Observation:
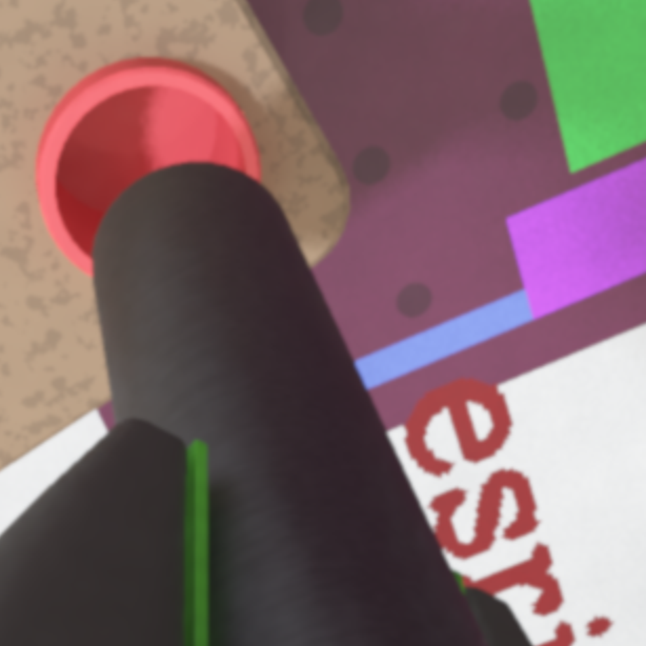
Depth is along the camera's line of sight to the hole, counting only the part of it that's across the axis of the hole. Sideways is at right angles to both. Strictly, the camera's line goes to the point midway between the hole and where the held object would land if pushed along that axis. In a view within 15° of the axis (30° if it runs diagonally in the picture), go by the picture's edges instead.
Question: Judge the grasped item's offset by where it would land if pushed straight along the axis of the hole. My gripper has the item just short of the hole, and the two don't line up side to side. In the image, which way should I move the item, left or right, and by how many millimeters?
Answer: Left, 1 mm

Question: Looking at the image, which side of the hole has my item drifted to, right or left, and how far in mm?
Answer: Right, 1 mm

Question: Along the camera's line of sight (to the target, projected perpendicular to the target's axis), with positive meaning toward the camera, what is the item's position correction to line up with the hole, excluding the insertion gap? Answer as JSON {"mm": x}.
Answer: {"mm": -1}

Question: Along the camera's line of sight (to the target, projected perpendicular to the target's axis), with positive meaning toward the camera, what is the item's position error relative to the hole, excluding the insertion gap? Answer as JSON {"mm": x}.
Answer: {"mm": 1}

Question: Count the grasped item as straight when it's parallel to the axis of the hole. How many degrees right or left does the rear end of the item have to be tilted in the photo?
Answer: 2° right.
